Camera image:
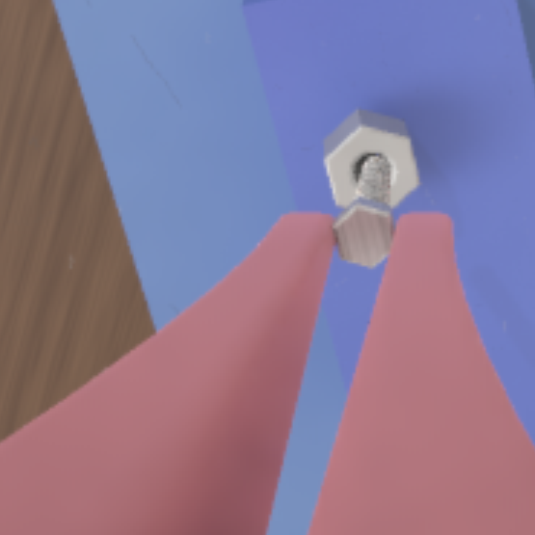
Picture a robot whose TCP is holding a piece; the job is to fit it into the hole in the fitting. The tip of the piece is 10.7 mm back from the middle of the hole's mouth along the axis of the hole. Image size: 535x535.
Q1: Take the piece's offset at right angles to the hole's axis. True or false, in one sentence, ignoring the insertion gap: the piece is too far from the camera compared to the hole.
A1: False, it is not too far from the camera.
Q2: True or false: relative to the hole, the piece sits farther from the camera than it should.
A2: False
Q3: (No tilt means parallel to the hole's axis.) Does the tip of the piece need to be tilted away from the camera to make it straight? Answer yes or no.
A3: no
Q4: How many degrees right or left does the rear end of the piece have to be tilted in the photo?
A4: 5° right.
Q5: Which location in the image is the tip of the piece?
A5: [377, 169]
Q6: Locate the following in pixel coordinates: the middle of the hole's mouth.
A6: [373, 172]
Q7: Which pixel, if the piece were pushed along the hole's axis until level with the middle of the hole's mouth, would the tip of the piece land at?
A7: [372, 145]
